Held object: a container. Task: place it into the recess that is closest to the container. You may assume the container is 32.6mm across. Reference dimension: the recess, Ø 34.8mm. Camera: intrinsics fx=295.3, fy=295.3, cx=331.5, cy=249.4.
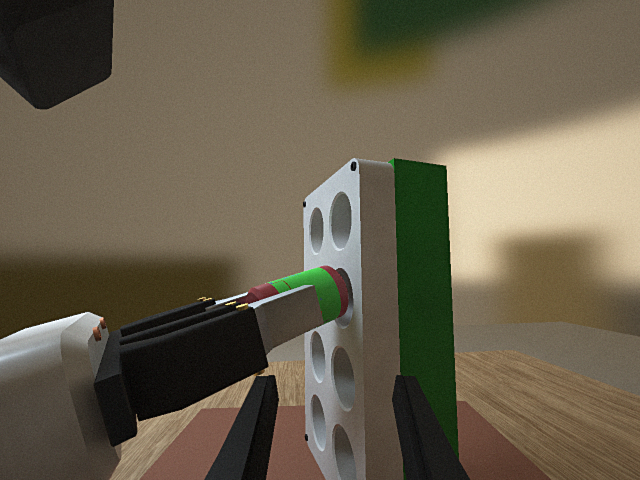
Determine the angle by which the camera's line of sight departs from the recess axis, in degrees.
67°
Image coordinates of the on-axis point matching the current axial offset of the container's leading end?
(332, 298)
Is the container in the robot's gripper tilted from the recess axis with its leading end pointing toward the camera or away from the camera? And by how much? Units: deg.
Away, 13°
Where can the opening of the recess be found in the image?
(340, 297)
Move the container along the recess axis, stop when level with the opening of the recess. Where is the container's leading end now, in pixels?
(340, 289)
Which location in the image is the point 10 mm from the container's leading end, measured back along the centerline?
(320, 295)
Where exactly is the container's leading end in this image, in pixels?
(333, 290)
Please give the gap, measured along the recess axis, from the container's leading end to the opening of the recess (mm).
5.0 mm
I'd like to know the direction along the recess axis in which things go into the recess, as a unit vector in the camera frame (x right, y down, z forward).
[0.93, 0.01, 0.36]
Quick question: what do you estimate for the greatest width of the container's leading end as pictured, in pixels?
47 px
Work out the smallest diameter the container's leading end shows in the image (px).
25 px
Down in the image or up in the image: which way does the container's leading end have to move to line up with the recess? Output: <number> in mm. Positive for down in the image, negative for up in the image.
4.9
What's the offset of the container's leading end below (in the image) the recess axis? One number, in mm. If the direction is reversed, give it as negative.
-4.9
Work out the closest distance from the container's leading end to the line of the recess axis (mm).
5.1 mm
